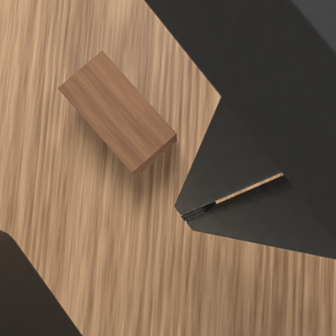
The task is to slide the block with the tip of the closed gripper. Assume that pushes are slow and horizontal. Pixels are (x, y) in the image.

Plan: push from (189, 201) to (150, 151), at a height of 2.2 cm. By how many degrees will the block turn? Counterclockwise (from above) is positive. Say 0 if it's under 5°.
0
